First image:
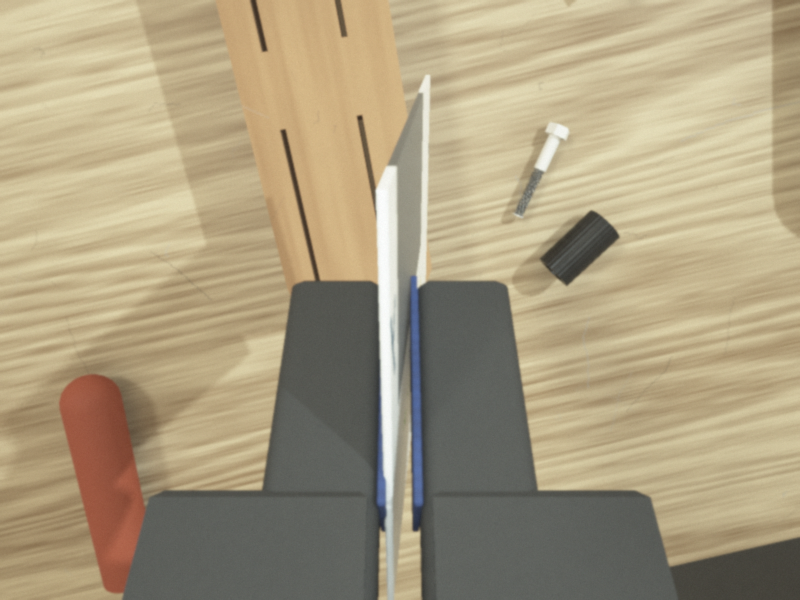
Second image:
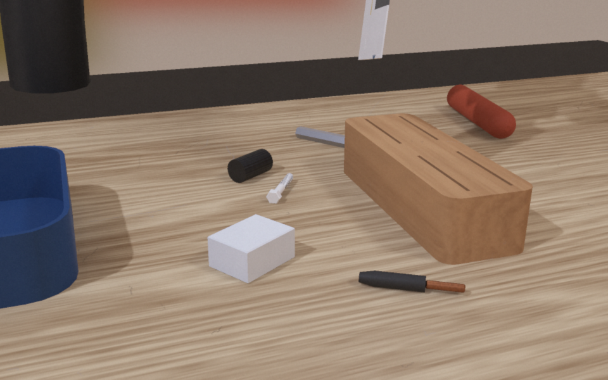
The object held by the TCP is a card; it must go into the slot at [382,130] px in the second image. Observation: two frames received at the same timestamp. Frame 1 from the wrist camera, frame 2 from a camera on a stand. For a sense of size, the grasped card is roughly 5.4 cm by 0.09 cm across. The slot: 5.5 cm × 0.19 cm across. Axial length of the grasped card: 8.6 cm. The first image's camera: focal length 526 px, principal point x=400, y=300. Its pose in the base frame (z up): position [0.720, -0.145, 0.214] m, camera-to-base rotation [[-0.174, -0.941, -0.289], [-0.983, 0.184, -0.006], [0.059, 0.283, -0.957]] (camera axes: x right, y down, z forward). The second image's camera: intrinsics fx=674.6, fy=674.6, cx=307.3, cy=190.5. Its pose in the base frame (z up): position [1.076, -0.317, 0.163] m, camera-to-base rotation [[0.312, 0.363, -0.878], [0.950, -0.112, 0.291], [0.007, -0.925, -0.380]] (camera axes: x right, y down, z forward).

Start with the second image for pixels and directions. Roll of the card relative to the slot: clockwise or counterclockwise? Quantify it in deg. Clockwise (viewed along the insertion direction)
10° clockwise

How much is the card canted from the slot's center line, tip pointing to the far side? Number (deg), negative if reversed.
-14

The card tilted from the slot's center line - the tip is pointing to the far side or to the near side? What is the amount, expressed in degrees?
14° to the near side

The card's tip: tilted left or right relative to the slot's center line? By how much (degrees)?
5° left

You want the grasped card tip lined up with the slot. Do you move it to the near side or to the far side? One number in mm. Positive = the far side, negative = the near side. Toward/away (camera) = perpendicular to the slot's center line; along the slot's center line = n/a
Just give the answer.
9
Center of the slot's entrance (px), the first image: x=375, y=201
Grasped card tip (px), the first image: x=425, y=193
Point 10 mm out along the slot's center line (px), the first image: x=376, y=204
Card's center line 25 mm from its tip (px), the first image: x=420, y=230
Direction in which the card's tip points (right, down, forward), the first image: [0.09, -0.48, 0.87]
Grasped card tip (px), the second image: x=369, y=59
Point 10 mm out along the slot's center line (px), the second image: x=382, y=115
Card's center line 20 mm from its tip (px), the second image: x=373, y=25
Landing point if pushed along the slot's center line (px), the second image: x=366, y=134
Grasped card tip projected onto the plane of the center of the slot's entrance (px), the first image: x=410, y=180

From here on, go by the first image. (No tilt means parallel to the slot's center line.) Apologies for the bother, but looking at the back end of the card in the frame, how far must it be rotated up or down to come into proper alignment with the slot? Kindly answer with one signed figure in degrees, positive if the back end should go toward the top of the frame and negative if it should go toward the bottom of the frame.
+12°

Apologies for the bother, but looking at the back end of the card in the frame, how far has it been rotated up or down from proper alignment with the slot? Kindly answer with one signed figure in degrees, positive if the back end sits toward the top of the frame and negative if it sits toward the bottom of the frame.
-12°
